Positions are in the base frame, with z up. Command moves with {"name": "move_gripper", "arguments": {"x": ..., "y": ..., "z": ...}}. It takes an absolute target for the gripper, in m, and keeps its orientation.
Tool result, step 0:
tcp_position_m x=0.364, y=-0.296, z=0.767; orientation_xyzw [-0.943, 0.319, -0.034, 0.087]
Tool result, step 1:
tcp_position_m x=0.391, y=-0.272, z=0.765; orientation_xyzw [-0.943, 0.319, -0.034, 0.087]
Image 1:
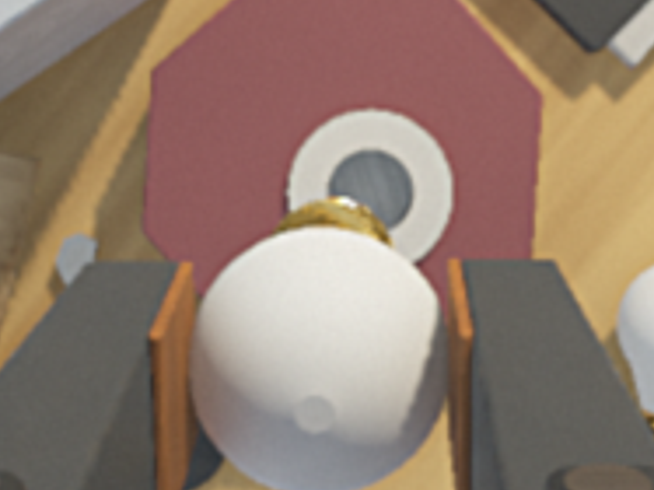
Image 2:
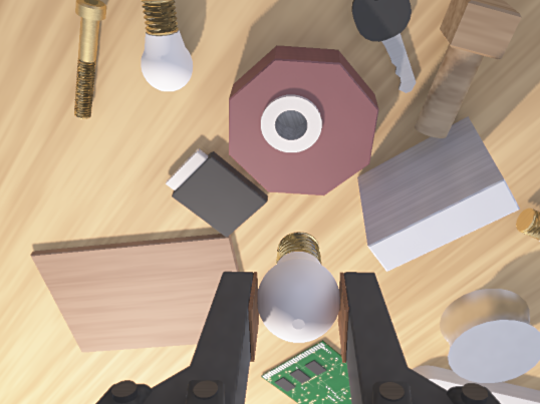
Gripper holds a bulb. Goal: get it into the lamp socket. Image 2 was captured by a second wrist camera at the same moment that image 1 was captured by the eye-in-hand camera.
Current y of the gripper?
-0.272 m
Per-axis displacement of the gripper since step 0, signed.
x=0.027, y=0.024, z=-0.002
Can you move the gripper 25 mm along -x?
{"name": "move_gripper", "arguments": {"x": 0.366, "y": -0.272, "z": 0.765}}
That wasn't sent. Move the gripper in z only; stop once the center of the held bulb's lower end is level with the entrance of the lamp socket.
{"name": "move_gripper", "arguments": {"x": 0.391, "y": -0.272, "z": 0.674}}
